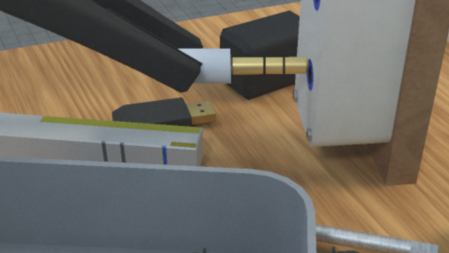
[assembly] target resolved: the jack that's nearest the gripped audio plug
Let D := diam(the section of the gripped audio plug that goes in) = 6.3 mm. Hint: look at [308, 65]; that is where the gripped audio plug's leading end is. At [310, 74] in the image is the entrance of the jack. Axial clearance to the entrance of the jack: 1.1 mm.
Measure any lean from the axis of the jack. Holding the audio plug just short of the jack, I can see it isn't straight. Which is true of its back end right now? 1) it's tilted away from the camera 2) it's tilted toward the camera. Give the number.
1
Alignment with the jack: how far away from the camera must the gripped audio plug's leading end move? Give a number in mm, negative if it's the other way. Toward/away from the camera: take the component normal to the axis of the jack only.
+2
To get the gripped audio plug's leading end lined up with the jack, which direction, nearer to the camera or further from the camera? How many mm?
Further, 2 mm
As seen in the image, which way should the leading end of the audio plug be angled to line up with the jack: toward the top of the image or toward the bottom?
top
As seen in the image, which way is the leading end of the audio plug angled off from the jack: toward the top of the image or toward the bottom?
bottom
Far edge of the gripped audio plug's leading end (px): [307, 65]
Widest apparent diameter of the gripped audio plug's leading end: 12 px
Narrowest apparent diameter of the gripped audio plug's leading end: 1 px
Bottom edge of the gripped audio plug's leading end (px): [308, 71]
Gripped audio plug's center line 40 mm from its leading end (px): [204, 66]
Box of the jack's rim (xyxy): [308, 65, 311, 83]
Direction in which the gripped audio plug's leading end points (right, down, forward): [1.00, -0.02, 0.08]
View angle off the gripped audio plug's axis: 84°
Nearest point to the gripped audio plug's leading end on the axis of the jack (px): [307, 75]
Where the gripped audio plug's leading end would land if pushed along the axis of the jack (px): [310, 65]
